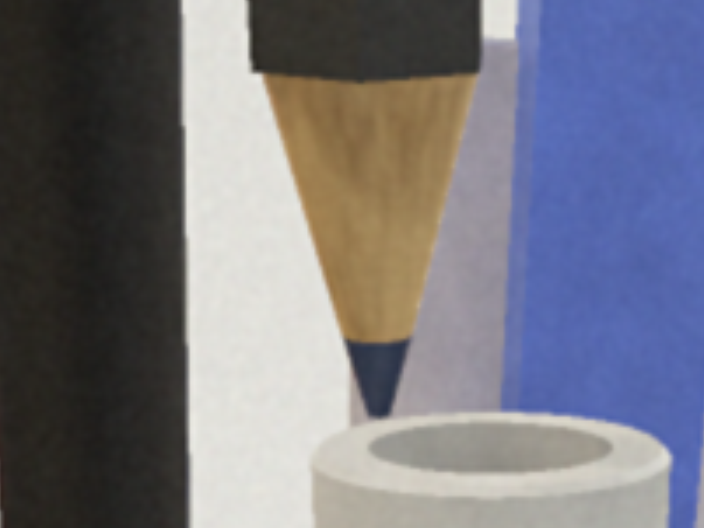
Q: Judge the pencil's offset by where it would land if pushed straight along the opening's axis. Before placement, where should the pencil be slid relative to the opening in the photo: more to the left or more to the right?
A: It should be slid more to the right.
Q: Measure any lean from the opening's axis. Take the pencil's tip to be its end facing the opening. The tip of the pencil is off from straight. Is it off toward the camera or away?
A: away
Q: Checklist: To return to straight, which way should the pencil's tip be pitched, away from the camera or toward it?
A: The tip should be pitched 5° toward the camera.
